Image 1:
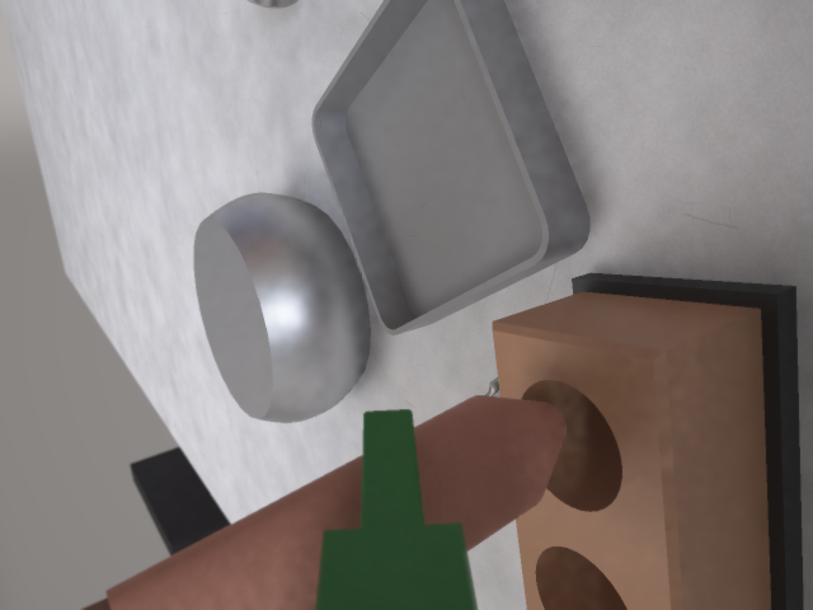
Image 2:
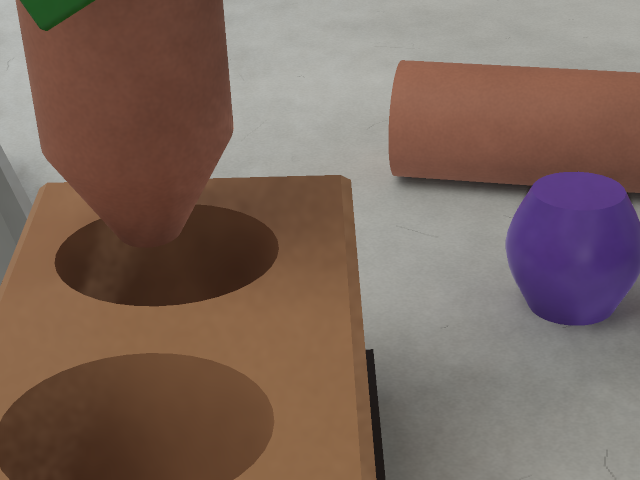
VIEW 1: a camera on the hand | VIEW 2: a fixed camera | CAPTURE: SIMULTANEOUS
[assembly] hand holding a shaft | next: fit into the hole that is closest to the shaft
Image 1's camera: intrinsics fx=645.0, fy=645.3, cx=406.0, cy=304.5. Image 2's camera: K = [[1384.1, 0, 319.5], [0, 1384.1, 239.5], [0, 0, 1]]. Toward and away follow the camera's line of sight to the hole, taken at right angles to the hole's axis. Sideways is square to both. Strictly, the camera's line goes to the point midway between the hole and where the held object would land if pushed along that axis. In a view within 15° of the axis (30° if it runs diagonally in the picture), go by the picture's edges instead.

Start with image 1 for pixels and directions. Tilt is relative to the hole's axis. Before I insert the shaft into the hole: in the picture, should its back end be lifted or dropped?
Lifted

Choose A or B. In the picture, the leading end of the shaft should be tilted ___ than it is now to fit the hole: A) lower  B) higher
A

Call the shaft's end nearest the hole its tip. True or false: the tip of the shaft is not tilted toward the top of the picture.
False

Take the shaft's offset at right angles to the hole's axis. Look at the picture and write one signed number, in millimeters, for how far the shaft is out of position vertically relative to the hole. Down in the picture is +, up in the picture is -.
-7.0 mm

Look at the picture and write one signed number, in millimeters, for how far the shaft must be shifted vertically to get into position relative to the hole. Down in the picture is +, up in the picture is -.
+7.0 mm

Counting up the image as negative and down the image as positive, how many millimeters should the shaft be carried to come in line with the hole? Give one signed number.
+7.0 mm

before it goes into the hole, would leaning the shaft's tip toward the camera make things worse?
yes
